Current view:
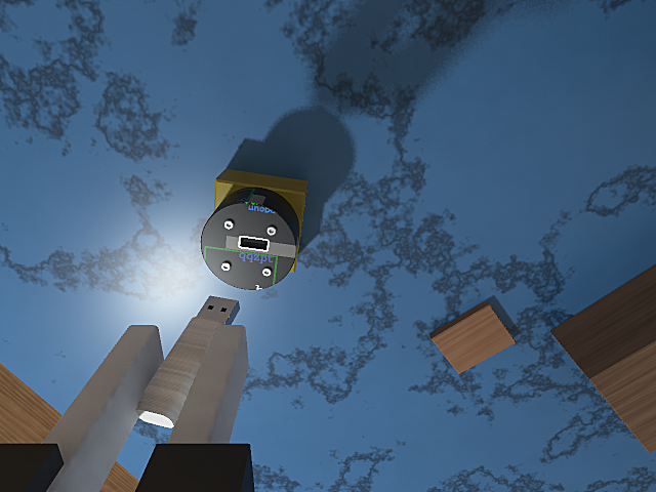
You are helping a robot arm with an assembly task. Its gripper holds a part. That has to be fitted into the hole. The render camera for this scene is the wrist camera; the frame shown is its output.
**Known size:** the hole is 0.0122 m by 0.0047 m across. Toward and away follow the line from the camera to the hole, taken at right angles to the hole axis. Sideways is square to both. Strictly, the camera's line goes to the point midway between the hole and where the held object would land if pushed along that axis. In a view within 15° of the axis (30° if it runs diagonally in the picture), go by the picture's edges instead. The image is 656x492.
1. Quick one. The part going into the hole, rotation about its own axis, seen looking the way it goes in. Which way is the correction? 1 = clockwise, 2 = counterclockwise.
1
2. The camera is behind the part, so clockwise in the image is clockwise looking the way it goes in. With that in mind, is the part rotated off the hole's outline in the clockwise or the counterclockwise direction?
It's rotated off in the counterclockwise direction.
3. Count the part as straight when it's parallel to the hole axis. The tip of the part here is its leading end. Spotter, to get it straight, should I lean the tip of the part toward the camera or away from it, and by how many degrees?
Away from the camera, 20.9°
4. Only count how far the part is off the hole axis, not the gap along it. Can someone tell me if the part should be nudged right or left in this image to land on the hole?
It should be nudged right.
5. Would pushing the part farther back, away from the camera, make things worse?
Yes
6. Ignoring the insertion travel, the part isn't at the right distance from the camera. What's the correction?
Bring it closer to the camera.
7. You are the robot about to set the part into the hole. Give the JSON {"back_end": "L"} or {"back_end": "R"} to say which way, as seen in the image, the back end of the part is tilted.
{"back_end": "L"}
